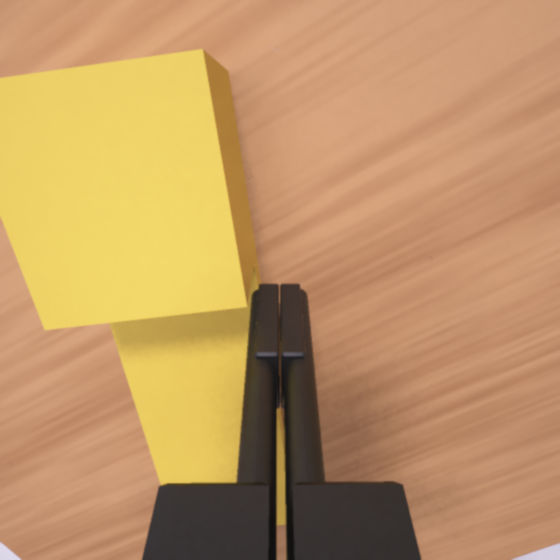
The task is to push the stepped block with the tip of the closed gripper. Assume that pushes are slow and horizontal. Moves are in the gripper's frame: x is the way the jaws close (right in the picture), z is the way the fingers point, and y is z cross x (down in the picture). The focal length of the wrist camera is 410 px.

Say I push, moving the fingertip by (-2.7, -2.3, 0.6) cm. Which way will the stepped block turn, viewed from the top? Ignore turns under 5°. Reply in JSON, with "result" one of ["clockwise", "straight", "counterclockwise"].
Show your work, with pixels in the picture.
The push goes from (279, 310) to (172, 229).
In the picture, it goes mostly left.
The center of mass is at (175, 291). Projected to the push's height, it's at (165, 310).
The push's line passes above the center of mass.
Pushing left, above the center of mass, turns it counterclockwise.
Answer: {"result": "counterclockwise"}
